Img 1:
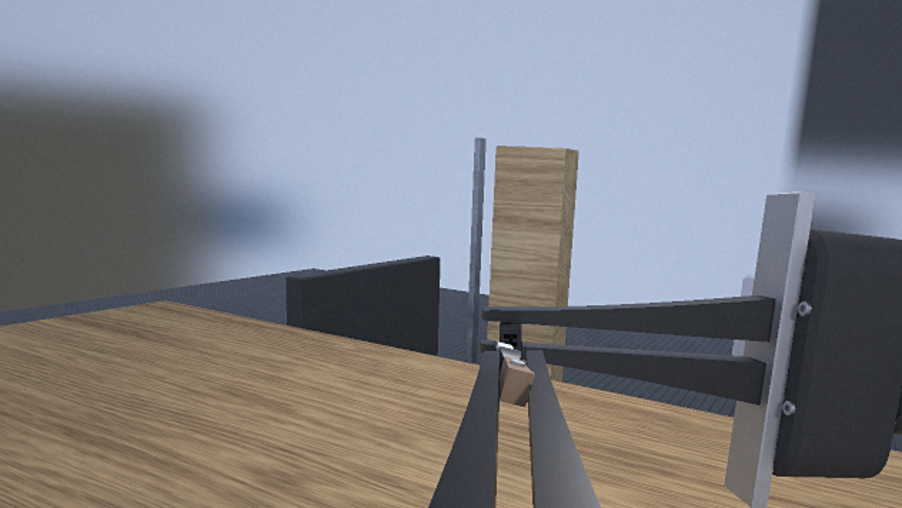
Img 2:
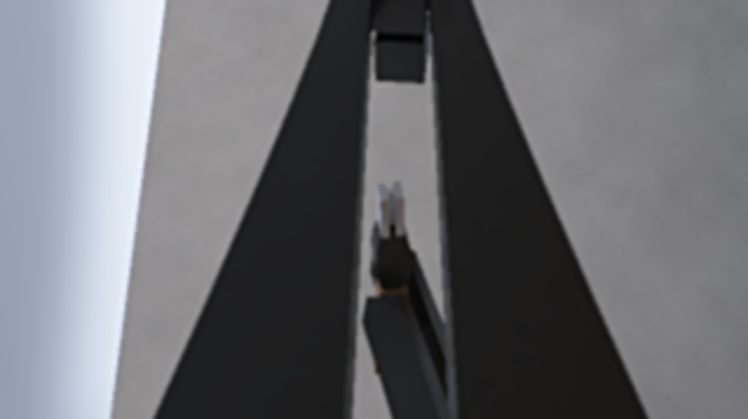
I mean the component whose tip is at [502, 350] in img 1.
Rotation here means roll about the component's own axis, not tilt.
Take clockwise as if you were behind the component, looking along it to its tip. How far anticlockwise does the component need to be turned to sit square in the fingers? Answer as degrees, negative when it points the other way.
16

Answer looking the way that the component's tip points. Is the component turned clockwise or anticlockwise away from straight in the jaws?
Clockwise
